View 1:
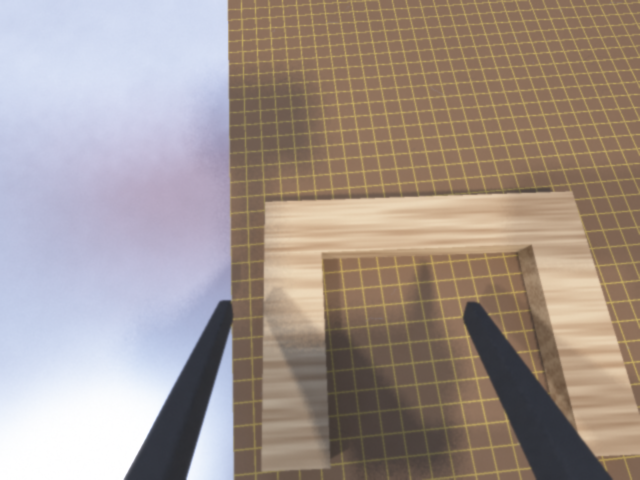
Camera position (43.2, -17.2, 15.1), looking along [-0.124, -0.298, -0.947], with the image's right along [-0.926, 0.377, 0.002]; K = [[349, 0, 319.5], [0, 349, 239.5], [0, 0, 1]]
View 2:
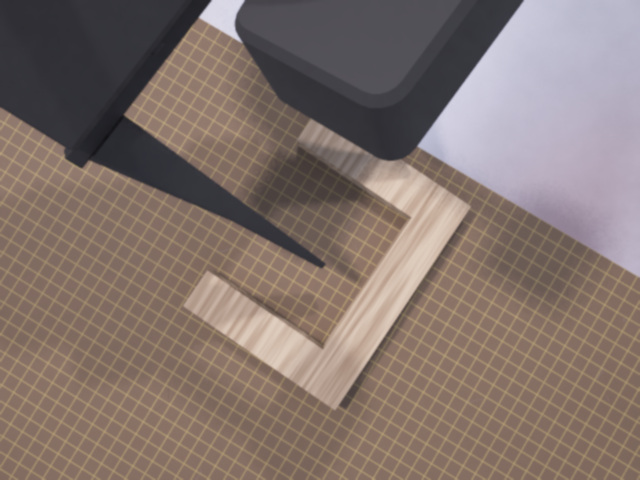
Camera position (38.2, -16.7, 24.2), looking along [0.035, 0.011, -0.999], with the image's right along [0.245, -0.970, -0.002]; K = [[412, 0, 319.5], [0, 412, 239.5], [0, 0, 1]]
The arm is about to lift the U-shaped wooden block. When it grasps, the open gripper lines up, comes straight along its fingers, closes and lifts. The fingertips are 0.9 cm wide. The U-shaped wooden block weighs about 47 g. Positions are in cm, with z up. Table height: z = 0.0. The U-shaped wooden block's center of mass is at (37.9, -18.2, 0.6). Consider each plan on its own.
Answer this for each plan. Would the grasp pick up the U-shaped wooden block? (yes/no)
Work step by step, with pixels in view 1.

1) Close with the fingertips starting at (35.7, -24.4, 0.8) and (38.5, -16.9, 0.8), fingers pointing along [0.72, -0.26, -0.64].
Open fingertips: (407, 148) and (430, 319)
Their height above the table: 0.8 cm
Way in: clear.
The fingers overlap it by 1.0 cm from their tips.
Width at the pads: 2.3 cm
Once gripped, the pads press on it head-on.
Weight: about 47 g
Center of mass: (428, 286)
The pads can hold that.
Answer: yes

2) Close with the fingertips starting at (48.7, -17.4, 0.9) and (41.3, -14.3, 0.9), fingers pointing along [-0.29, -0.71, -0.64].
Open fingertips: (178, 414) and (397, 415)
Their height above the table: 0.9 cm
Way in: clear.
The fingers overlap it by 0.8 cm from their tips.
Width at the pads: 2.3 cm
Once gripped, the pads press on it head-on.
Weight: about 47 g
Center of mass: (428, 286)
The pads can hold that.
Answer: yes

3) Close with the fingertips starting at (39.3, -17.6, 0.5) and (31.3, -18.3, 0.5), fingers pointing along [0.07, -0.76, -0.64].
Open fingertips: (404, 312) and (558, 229)
Their height above the table: 0.5 cm
Way in: a finger hits the U-shaped wooden block at (587, 245).
Answer: no

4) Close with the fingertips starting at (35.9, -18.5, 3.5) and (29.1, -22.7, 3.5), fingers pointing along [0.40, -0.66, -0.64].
Open fingertips: (497, 240) and (587, 92)
Their height above the table: 3.5 cm
Way in: clear.
Between the pads: nothing. They close 2.7 cm to the side of it.
Answer: no

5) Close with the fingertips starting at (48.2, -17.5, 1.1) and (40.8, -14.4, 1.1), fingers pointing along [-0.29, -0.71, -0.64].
Open fingertips: (190, 406) and (410, 408)
Their height above the table: 1.1 cm
Way in: clear.
The fingers overlap it by 0.5 cm from their tips.
Width at the pads: 2.3 cm
Once gripped, the pads press on it about 5° from head-on.
Weight: about 47 g
Center of mass: (428, 286)
The pads can hold that.
Answer: yes
